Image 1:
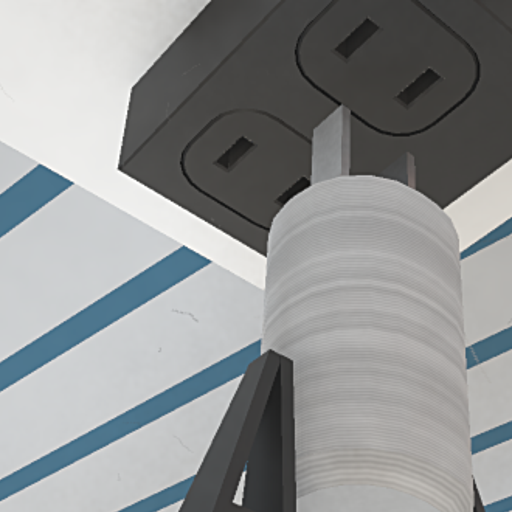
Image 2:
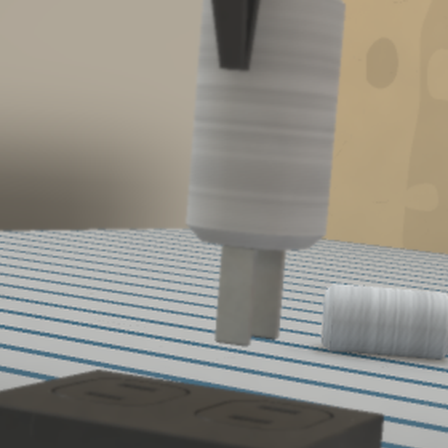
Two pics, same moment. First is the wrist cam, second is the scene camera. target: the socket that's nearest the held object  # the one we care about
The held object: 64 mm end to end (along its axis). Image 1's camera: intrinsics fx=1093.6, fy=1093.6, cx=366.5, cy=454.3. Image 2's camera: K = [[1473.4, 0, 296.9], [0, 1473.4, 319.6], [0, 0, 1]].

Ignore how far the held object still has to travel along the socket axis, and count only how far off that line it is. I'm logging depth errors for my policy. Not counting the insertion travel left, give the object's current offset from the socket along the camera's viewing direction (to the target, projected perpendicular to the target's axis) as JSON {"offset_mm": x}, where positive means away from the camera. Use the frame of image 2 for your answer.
{"offset_mm": 2}

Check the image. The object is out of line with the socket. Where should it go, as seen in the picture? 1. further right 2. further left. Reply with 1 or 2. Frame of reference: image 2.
1

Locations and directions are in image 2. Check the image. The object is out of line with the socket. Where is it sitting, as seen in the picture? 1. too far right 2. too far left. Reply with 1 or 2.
2
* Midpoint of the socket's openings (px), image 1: [388, 65]
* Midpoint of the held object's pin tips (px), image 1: [364, 141]
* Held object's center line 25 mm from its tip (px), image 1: [363, 271]
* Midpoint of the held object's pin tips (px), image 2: [247, 341]
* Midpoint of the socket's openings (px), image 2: [265, 414]
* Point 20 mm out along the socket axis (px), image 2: [274, 305]
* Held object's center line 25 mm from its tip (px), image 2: [258, 203]
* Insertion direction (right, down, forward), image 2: [-0.08, 0.99, 0.12]
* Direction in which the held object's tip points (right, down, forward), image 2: [-0.08, 0.99, 0.12]
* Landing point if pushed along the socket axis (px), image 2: [241, 410]
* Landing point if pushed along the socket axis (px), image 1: [364, 83]
